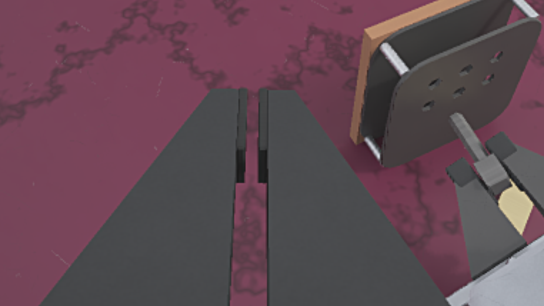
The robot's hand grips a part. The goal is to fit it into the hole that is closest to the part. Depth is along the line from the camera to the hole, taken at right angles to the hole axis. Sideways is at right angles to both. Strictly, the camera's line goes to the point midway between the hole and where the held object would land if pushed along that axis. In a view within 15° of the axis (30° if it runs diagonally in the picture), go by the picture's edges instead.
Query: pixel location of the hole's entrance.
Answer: (434, 84)

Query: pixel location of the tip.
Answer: (454, 117)

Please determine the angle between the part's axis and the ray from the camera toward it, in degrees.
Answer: 51.6

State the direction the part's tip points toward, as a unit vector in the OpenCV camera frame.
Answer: [-0.22, -0.58, 0.79]

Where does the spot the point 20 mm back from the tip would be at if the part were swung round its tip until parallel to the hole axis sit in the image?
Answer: (480, 150)

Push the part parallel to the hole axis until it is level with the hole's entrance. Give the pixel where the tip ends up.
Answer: (433, 90)

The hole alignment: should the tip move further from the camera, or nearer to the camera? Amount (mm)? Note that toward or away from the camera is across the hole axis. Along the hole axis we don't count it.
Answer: 4.7 mm nearer

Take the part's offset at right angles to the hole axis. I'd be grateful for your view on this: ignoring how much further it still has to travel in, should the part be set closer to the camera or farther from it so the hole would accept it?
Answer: closer

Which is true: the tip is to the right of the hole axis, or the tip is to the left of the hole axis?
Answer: left

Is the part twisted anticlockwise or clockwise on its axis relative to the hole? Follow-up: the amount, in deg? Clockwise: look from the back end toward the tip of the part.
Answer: Unclear from this view: somewhere between 3.0° clockwise and 42.0° anticlockwise. A closer look or another angle would help.

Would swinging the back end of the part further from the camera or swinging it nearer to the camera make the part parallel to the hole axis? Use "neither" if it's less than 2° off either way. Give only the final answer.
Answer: further

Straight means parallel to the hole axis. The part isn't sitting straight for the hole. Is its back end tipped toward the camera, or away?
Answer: Toward
